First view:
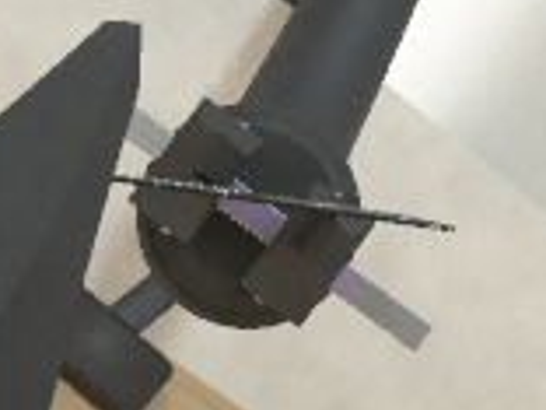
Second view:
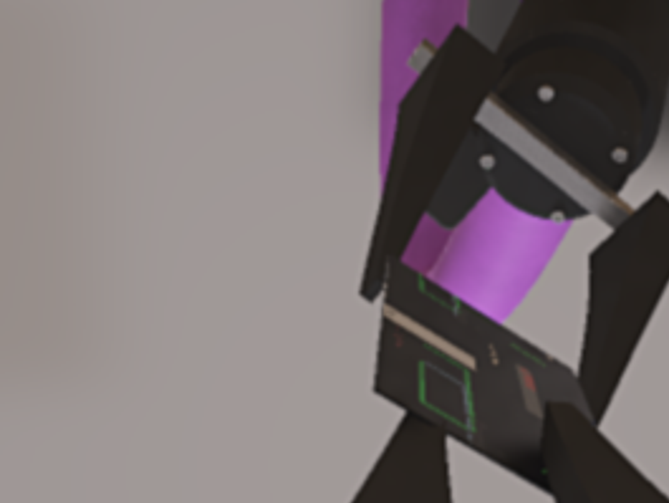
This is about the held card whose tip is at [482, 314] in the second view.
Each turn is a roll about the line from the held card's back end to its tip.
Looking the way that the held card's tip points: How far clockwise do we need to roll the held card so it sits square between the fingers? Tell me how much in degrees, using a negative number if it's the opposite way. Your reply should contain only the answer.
-28
